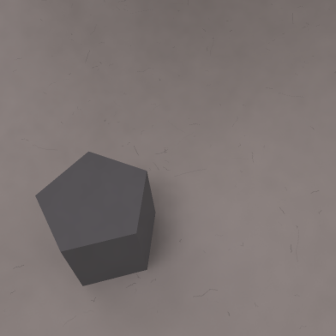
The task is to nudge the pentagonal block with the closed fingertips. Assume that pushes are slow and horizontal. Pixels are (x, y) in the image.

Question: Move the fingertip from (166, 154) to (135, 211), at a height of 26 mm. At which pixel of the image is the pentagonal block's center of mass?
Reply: (102, 219)

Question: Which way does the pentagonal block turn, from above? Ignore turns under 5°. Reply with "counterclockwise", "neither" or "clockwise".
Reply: clockwise
